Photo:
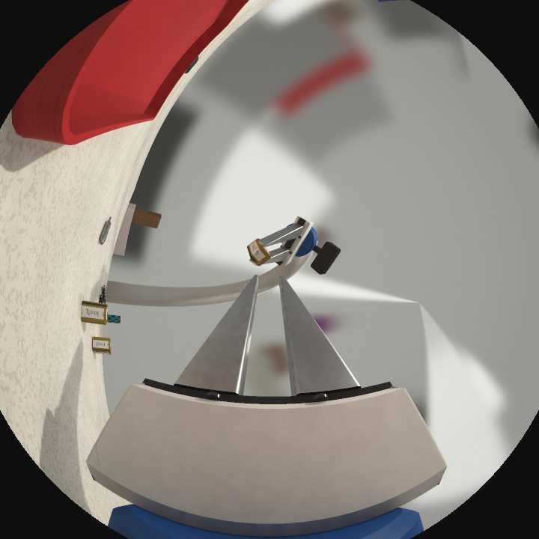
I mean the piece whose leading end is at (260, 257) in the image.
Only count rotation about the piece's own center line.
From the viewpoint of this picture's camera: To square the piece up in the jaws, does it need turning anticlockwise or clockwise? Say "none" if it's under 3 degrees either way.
anticlockwise
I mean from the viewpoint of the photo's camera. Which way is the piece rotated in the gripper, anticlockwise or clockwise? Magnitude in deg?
clockwise, 29 degrees
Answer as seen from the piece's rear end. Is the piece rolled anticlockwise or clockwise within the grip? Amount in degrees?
anticlockwise, 29 degrees
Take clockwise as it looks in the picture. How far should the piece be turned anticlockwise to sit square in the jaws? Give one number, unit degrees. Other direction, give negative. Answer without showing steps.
+29
